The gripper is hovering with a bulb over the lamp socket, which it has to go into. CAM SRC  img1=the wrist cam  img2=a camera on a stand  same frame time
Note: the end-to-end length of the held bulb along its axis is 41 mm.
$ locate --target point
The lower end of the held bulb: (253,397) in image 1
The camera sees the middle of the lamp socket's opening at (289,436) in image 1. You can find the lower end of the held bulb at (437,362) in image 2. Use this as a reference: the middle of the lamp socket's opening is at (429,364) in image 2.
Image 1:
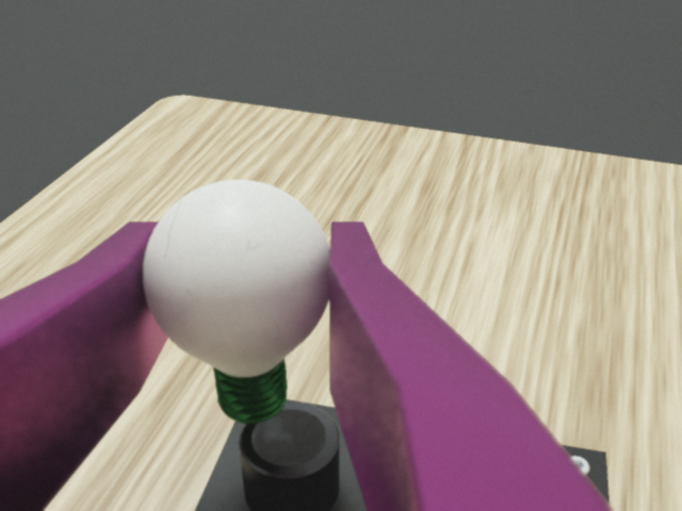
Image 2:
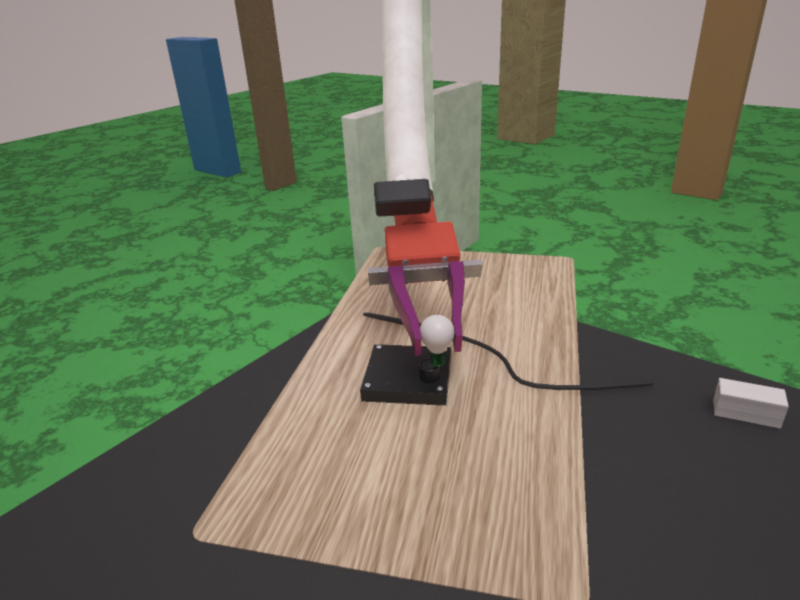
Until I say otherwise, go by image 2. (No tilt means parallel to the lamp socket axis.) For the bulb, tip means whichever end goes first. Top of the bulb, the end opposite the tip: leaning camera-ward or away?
Away

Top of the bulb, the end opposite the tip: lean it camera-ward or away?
Camera-ward

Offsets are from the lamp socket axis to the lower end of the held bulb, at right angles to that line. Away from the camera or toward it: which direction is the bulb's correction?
Away from the camera.

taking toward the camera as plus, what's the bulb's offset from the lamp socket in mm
+4 mm

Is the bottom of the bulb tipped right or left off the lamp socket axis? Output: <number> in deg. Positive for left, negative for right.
0

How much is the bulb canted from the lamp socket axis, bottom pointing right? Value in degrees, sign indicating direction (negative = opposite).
0

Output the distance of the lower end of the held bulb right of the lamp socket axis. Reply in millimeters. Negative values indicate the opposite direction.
+7

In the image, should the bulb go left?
Yes

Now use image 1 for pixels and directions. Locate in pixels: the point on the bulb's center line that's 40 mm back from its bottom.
(231,205)

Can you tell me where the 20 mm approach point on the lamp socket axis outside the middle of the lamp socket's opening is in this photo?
(284,346)

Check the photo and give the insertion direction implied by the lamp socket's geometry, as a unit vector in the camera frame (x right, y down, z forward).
[0.00, 0.82, 0.57]

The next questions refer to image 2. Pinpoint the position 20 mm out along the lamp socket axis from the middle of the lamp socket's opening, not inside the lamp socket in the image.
(428,343)

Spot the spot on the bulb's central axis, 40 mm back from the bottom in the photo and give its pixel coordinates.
(436,318)

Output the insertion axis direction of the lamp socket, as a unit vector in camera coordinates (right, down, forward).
[0.04, 0.87, 0.49]

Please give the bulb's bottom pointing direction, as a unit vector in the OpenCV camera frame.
[0.05, 0.91, 0.41]

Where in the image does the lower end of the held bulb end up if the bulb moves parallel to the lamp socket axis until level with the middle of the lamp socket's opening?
(437,367)

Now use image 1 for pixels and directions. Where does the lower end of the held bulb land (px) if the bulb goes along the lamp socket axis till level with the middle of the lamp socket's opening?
(254,415)
